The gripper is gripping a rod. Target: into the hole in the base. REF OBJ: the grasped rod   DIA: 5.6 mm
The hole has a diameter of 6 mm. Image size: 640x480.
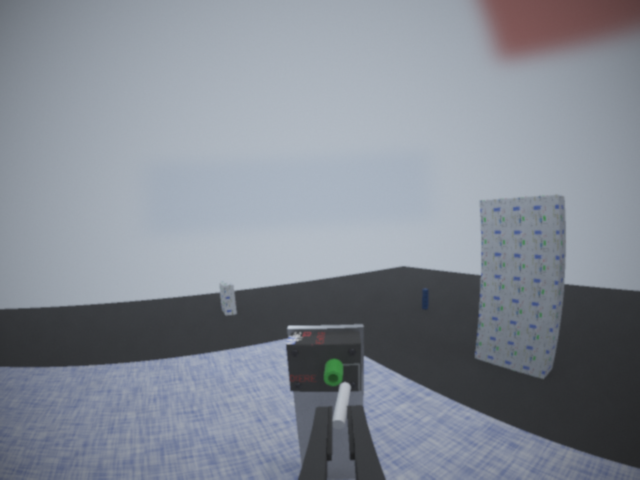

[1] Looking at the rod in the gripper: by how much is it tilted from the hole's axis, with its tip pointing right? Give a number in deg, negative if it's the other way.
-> 5
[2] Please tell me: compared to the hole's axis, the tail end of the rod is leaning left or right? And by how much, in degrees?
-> left, 5°
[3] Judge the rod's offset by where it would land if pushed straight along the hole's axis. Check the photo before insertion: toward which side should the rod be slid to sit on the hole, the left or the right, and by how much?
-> The left, 7 mm
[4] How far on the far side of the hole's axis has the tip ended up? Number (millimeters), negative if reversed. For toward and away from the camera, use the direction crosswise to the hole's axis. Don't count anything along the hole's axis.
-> -2
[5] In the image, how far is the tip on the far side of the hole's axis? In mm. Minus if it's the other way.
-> -2
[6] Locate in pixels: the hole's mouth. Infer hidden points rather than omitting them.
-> [333, 378]
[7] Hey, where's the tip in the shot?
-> [345, 387]
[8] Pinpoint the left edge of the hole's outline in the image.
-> [327, 378]
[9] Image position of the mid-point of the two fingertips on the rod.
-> [339, 409]
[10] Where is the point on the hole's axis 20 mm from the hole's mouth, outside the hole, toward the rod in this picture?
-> [331, 397]
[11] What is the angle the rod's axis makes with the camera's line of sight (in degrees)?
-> 32°
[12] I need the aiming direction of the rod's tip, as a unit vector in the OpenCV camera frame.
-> [0.17, -0.06, 0.98]
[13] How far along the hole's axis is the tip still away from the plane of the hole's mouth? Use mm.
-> 12 mm
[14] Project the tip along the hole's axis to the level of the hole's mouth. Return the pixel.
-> [345, 376]
